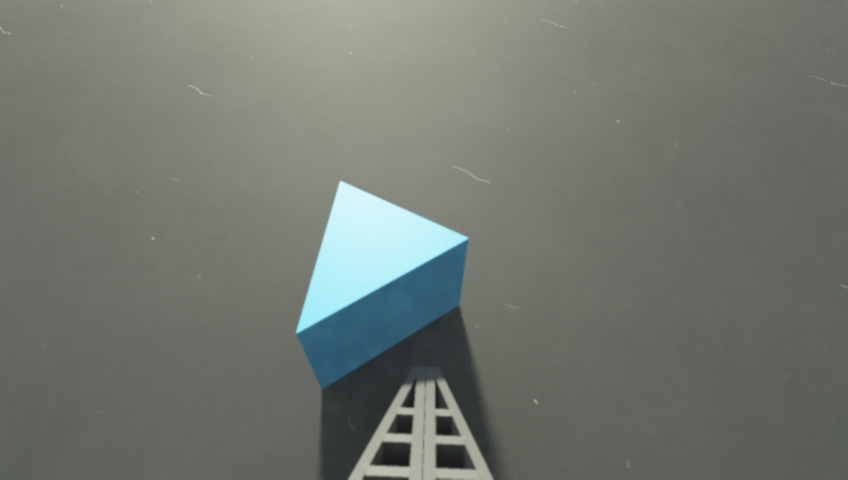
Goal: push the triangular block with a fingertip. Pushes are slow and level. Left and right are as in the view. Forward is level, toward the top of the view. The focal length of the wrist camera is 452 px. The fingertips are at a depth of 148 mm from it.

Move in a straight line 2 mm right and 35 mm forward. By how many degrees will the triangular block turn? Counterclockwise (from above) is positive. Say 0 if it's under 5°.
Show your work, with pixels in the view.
The push goes from [425, 382] to [430, 291].
In the view, it goes mostly up.
The center of mass is at [375, 280]. Projected to the push's height, it's at [377, 293].
The push's line passes right of the center of mass.
Pushing up, right of the center of mass, turns it counterclockwise.
Answer: 21

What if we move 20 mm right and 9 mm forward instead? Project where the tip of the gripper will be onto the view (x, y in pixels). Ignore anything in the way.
[482, 358]

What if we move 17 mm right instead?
[477, 382]
